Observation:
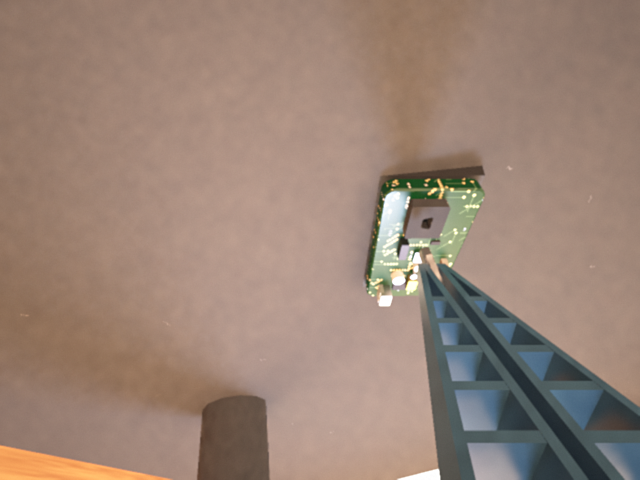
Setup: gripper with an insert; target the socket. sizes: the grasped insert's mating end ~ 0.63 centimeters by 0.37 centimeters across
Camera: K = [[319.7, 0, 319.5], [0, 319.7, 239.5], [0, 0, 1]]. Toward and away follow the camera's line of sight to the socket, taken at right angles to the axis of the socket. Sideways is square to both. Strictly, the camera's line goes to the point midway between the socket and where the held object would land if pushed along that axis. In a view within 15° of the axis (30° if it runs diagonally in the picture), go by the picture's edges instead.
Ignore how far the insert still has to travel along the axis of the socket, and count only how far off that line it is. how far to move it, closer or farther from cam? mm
closer, 1.1 mm

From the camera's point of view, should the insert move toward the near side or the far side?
Toward the near side.

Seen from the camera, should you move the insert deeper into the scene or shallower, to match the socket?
Shallower

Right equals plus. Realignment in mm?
5.3 mm

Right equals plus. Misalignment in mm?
-5.3 mm

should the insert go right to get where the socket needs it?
yes
